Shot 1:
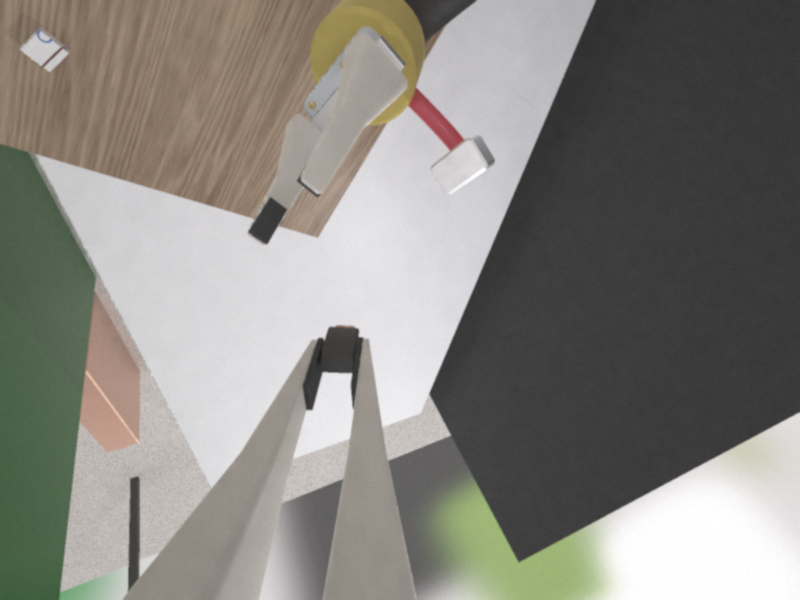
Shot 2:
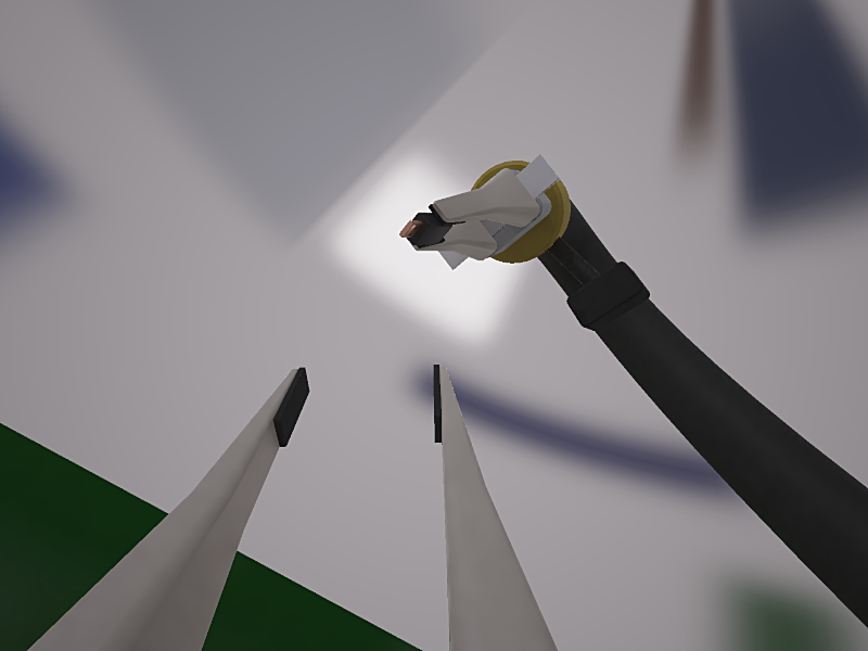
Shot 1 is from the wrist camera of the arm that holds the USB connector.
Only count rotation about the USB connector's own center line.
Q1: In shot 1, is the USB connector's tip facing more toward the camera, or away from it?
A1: away

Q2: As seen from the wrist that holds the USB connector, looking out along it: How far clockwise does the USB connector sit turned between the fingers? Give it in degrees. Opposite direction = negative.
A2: 5

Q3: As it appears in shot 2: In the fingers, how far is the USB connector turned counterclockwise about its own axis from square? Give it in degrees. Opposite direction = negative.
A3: 5
